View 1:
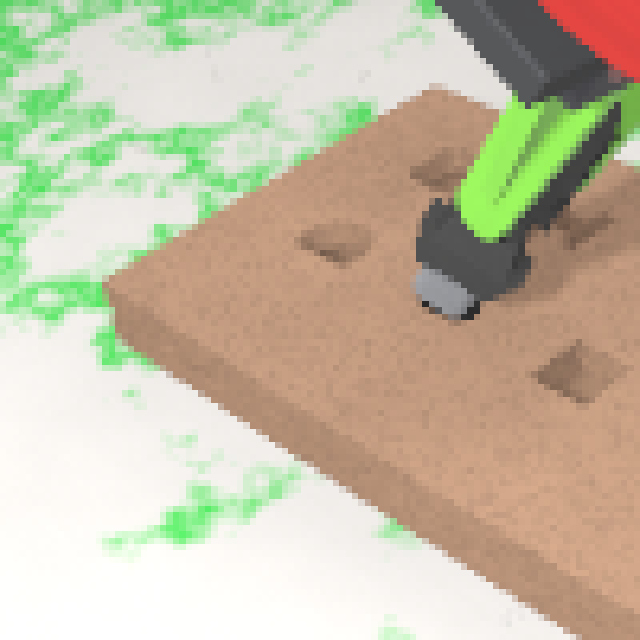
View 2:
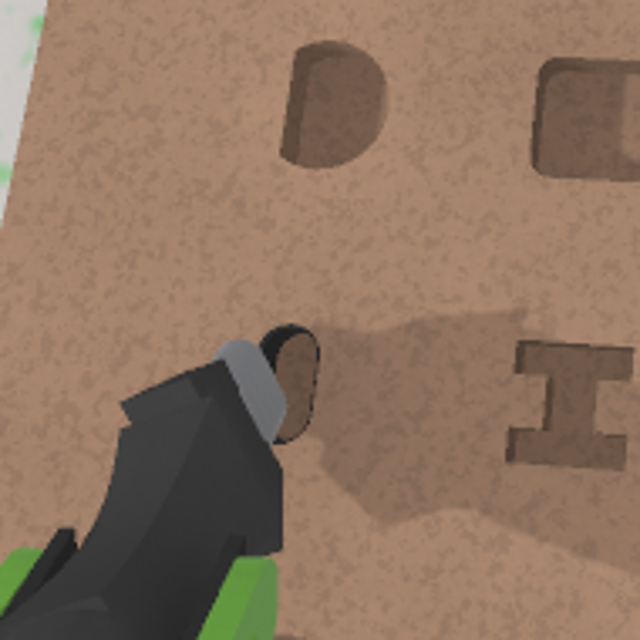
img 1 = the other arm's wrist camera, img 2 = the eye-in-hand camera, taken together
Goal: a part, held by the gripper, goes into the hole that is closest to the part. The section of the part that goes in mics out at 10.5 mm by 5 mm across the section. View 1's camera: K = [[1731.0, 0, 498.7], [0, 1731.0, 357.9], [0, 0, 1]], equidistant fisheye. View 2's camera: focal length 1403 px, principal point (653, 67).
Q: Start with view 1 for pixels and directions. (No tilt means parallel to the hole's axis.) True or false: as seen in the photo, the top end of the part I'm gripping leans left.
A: False
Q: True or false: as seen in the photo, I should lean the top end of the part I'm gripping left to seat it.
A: True
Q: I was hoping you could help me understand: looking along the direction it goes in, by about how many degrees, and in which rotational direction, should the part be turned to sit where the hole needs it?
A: 24° clockwise
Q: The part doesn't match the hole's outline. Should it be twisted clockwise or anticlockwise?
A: clockwise
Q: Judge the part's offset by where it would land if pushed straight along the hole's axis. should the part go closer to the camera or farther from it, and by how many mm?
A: farther from the camera, 2 mm
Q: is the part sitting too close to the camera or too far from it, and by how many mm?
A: too close to the camera, 2 mm
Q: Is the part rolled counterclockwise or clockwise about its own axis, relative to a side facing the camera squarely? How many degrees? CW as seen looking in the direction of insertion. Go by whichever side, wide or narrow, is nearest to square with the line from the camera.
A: Hard to tell from this view: probably between 14° clockwise and 28° counterclockwise. A closer look or another angle would help.
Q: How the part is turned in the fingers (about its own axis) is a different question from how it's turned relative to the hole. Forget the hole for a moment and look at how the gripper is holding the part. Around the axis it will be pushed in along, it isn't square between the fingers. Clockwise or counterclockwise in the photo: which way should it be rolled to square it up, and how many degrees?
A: clockwise, 24 degrees
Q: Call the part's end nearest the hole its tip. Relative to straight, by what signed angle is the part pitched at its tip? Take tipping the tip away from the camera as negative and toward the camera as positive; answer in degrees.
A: -24°
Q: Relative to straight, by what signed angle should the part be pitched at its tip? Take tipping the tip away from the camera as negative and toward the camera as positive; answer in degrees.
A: +24°
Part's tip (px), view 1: (438, 296)
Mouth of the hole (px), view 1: (450, 303)
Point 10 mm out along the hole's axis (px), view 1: (443, 256)
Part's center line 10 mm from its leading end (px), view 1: (460, 266)
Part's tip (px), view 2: (253, 380)
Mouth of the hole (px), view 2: (283, 383)
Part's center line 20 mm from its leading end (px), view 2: (193, 494)
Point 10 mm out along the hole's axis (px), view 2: (250, 376)
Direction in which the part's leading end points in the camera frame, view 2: [0.00, -0.30, 0.95]
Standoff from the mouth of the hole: 3 mm
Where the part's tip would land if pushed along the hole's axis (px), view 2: (262, 382)
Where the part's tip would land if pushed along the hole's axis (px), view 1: (440, 310)
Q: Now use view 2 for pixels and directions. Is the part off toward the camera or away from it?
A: away
